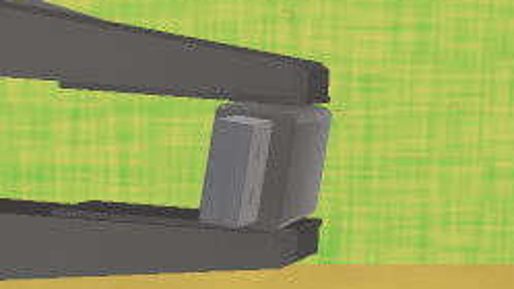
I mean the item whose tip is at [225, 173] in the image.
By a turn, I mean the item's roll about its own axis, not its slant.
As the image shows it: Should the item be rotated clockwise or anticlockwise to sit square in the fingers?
anticlockwise

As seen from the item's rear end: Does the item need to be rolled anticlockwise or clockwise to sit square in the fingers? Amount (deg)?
clockwise, 6°

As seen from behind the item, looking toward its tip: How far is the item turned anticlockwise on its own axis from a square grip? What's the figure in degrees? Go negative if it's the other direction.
6

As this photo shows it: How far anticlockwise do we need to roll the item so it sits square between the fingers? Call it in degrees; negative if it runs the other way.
6
